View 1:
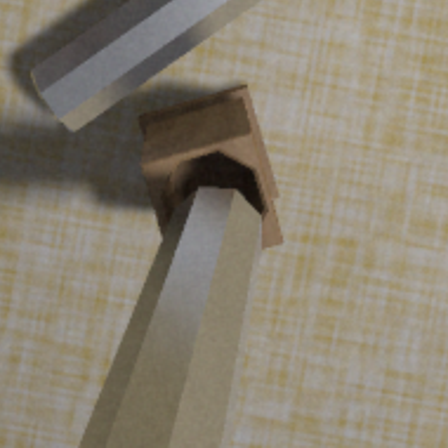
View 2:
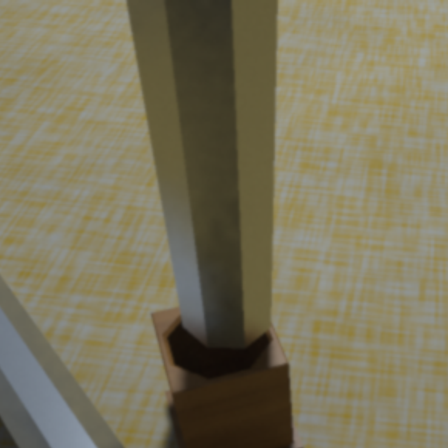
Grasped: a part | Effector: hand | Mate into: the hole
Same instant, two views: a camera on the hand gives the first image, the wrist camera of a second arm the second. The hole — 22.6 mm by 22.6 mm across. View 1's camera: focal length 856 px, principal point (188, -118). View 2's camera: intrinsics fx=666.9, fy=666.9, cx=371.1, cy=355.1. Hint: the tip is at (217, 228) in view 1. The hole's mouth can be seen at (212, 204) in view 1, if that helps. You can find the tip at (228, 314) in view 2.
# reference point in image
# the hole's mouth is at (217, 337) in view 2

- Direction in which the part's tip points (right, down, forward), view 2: [-0.14, 0.53, 0.84]
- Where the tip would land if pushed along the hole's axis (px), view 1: (217, 217)

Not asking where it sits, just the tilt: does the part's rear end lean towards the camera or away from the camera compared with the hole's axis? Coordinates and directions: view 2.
Towards

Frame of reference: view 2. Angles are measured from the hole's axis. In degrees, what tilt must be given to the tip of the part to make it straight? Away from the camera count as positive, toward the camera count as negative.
-10°

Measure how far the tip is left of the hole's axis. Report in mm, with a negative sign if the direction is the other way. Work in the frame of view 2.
-3

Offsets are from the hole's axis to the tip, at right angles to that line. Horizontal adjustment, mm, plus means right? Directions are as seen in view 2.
-3 mm
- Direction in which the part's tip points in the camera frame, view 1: [0.16, -0.07, 0.98]
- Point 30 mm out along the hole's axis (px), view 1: (216, 261)
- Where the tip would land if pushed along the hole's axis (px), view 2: (231, 333)
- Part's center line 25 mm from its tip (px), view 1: (201, 288)

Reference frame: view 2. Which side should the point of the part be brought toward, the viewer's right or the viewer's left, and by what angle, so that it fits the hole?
The viewer's right, 2°

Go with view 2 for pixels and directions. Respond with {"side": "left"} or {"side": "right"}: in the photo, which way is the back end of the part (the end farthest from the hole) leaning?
{"side": "right"}
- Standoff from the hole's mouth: 6 mm

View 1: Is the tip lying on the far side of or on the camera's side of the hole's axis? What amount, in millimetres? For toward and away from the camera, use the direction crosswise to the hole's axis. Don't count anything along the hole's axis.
3 mm to the far side
